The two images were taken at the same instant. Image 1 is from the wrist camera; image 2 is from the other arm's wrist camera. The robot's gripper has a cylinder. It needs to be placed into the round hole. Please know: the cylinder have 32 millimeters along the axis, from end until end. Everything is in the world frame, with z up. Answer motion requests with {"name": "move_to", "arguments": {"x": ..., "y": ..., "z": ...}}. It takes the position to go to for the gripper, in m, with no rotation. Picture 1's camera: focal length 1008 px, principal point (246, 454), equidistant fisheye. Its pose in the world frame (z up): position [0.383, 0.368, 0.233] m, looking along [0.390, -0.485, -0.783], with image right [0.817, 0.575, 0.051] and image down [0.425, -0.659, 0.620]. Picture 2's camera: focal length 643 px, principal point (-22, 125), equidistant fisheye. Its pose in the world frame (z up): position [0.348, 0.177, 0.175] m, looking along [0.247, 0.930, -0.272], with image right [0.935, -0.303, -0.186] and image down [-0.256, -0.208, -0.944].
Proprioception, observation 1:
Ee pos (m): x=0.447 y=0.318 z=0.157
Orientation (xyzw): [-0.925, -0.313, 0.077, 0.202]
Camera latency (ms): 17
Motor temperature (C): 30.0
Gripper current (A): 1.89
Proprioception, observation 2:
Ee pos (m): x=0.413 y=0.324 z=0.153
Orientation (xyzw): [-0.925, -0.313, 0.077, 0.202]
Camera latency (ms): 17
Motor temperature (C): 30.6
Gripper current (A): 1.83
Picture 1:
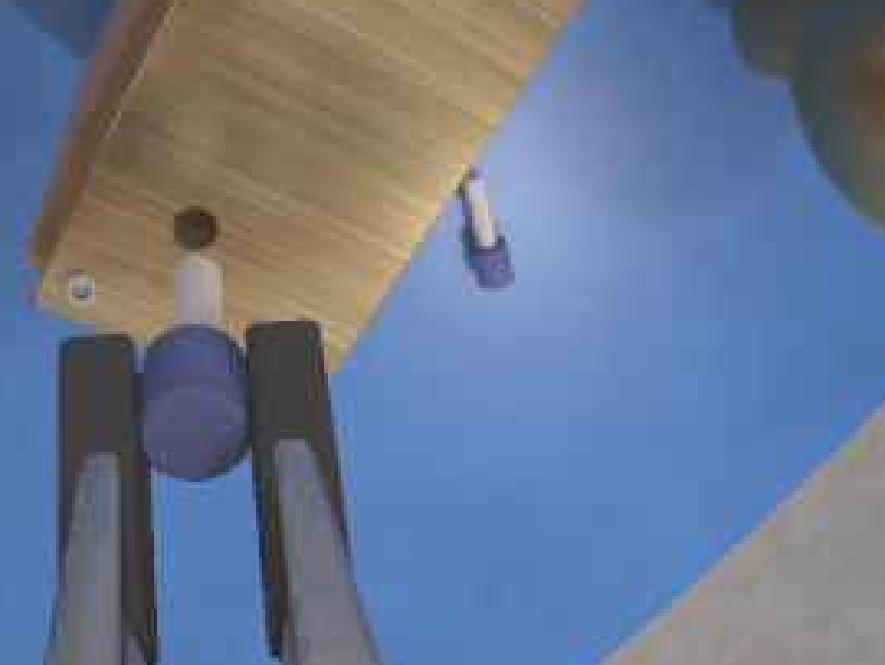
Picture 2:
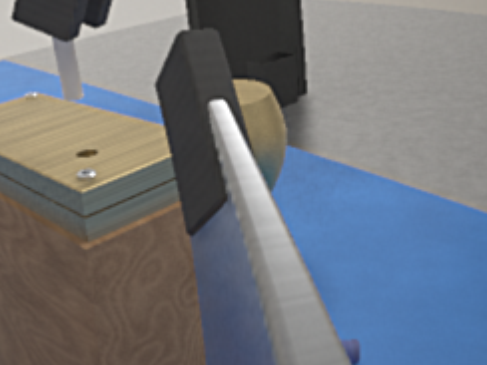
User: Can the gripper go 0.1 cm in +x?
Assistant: {"name": "move_to", "arguments": {"x": 0.414, "y": 0.324, "z": 0.153}}
